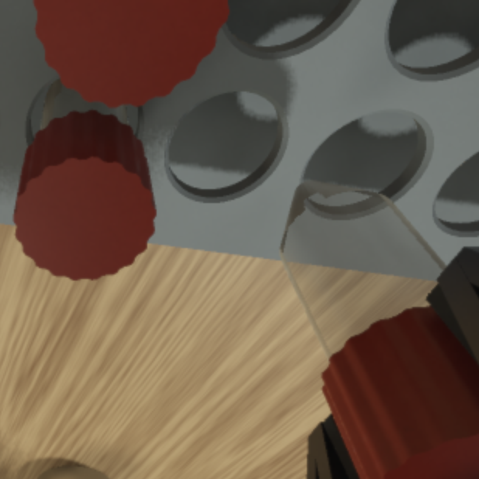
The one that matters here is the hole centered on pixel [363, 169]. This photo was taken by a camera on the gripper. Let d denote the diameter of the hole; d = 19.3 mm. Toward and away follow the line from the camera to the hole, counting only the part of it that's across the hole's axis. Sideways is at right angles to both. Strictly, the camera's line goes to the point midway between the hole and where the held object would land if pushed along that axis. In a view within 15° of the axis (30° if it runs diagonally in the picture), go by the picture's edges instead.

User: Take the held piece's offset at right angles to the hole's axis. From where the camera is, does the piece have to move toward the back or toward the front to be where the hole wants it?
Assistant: back
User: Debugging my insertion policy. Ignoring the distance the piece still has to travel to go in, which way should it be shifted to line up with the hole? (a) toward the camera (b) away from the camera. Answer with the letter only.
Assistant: b
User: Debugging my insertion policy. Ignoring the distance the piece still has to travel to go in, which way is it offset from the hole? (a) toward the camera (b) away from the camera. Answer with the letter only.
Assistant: a
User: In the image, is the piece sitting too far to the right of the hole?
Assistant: No
